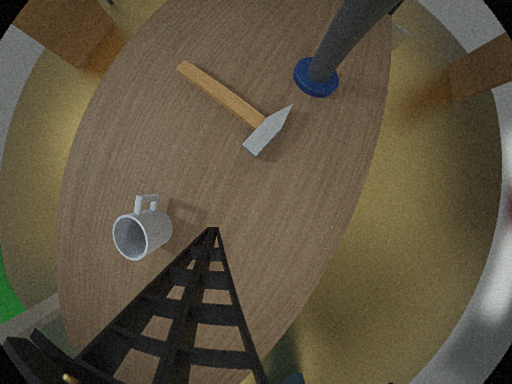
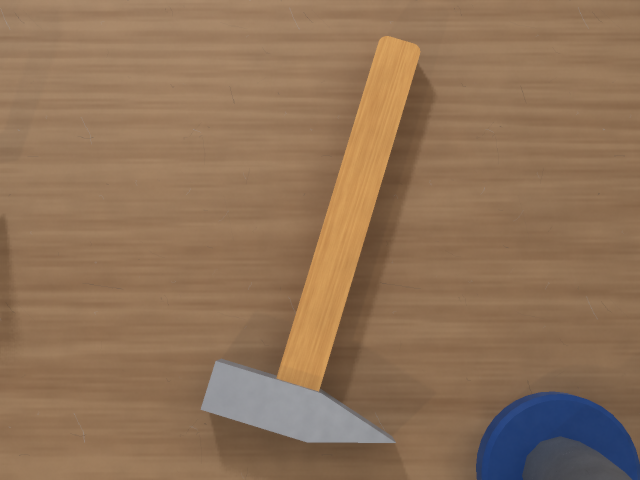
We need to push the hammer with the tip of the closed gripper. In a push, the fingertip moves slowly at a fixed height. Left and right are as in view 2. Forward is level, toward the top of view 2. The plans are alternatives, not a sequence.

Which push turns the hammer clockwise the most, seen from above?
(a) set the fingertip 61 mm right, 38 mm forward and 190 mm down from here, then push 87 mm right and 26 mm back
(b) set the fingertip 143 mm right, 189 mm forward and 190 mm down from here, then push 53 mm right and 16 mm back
(b)

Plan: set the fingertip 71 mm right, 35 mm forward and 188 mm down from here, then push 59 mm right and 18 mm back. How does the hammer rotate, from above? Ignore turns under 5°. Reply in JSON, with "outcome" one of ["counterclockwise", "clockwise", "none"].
{"outcome": "none"}

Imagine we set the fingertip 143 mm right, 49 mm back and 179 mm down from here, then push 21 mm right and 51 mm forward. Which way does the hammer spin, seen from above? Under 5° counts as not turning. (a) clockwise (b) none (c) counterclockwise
c

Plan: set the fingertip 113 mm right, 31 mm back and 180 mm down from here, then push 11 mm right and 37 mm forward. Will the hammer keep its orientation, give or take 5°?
Yes

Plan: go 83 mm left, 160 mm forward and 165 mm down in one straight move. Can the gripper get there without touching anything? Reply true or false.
false

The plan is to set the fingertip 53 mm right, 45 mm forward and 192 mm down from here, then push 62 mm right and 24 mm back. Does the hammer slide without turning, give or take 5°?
Yes
